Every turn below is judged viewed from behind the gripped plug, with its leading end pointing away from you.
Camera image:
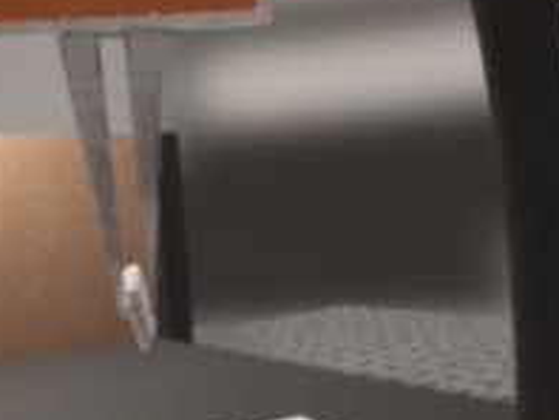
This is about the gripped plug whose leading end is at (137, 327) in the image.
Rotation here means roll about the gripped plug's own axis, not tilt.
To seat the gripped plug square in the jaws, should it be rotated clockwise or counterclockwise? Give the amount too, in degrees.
counterclockwise, 14°
